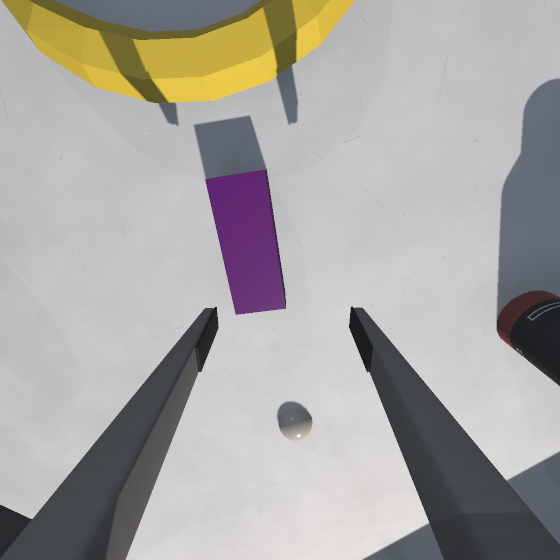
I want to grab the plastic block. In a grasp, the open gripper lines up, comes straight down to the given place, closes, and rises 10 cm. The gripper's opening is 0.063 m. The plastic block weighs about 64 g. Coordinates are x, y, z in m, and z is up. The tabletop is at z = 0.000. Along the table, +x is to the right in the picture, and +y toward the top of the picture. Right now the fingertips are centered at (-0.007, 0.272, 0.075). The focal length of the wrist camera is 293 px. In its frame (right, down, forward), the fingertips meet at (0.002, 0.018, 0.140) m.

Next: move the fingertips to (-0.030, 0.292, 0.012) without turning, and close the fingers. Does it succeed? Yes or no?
Yes

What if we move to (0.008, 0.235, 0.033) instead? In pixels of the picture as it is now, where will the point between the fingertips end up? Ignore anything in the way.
(306, 335)

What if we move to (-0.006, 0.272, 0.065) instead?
(285, 308)
